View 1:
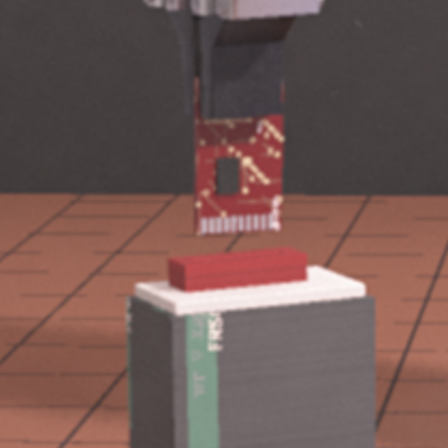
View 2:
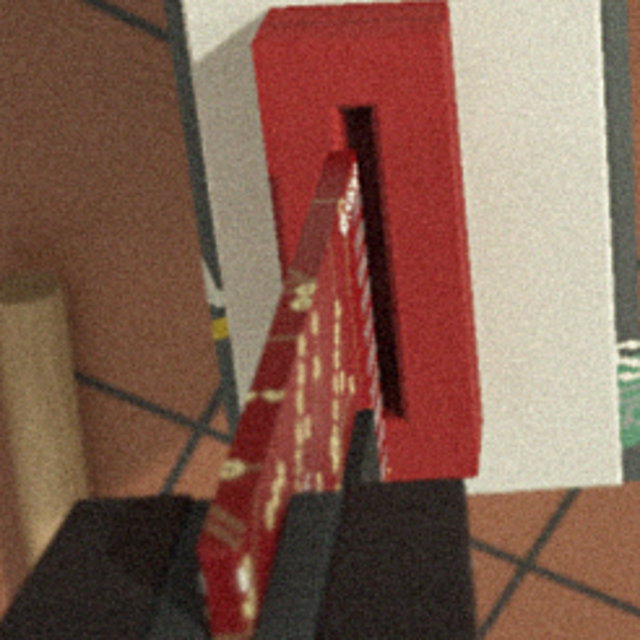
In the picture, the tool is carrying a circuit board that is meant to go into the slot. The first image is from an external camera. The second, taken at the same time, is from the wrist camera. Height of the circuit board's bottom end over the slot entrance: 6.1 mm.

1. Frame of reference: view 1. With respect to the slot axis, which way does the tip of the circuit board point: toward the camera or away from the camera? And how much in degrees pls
0°
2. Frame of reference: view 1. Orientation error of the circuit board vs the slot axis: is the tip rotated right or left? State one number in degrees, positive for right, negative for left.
-2
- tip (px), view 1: (237, 231)
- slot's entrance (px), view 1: (237, 255)
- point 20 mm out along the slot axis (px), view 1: (236, 176)
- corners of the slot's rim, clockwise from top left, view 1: (192, 259), (278, 251), (282, 252), (196, 260)
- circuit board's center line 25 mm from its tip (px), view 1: (239, 131)
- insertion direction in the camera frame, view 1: [0.02, 0.97, 0.25]
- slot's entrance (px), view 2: (371, 273)
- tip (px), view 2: (360, 317)
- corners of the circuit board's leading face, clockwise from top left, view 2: (328, 149), (355, 147), (389, 473), (364, 475)
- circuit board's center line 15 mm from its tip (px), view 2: (329, 454)
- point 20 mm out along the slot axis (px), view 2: (329, 451)
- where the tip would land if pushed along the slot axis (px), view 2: (371, 271)
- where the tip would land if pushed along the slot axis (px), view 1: (238, 255)
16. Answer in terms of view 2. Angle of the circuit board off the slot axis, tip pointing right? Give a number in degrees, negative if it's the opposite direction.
0
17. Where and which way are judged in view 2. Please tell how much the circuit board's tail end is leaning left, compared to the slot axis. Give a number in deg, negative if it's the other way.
0
